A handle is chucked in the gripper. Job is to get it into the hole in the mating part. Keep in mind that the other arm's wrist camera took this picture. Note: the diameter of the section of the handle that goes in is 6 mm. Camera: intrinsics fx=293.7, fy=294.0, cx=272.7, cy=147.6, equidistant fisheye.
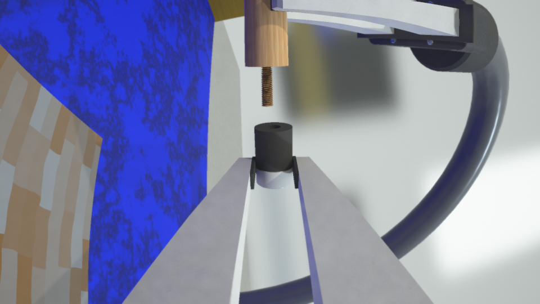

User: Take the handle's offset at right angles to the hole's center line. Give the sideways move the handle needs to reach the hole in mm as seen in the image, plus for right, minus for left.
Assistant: +2.8 mm
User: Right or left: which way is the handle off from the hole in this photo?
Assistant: It's off to the left.
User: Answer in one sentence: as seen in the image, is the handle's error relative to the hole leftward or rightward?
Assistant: Its error is leftward.
